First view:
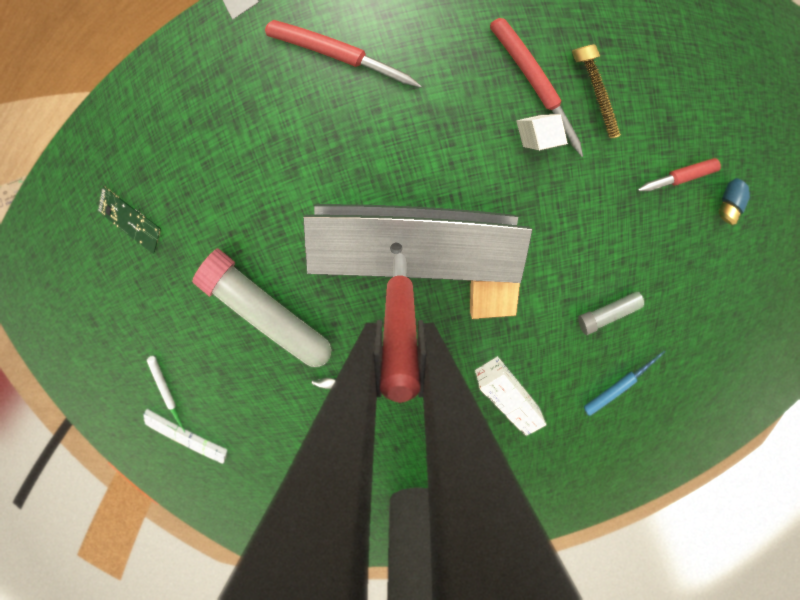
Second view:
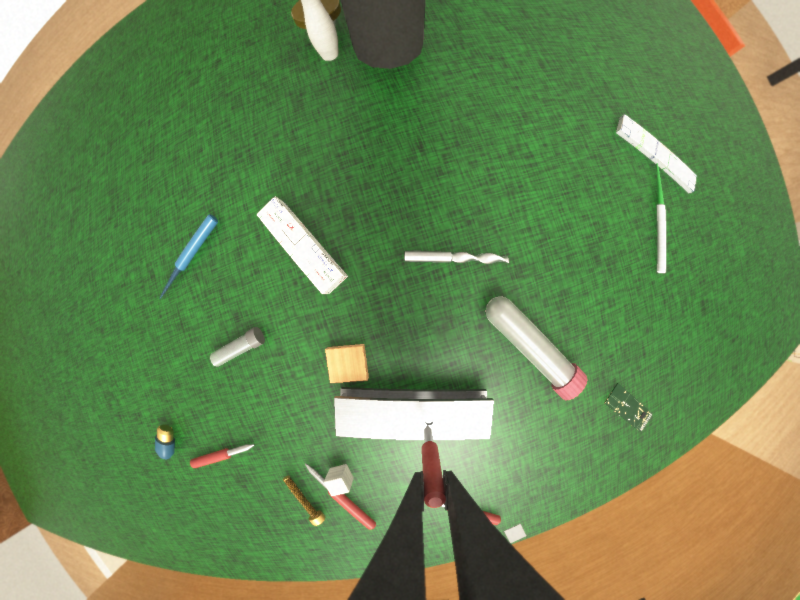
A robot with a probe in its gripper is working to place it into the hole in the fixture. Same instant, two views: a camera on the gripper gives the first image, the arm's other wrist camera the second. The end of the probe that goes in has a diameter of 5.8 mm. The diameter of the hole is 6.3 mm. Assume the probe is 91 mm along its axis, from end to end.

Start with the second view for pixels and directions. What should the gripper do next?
Move the probe 1.8 mm right. Then guide it straight in.
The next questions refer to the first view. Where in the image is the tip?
x=399, y=253
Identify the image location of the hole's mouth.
x=396, y=248
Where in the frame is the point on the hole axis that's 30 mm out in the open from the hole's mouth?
x=395, y=273
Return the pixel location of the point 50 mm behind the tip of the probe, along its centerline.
x=399, y=306
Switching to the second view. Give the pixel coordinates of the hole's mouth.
x=429, y=421
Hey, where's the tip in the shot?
x=427, y=425
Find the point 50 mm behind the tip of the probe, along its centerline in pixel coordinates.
x=430, y=459
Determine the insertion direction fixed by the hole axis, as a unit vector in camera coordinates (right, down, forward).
[0.03, -0.04, 1.00]
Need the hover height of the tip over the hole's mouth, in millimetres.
6.6 mm
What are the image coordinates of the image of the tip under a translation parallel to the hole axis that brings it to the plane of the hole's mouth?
x=426, y=422
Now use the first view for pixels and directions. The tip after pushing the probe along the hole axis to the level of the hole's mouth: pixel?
x=399, y=248
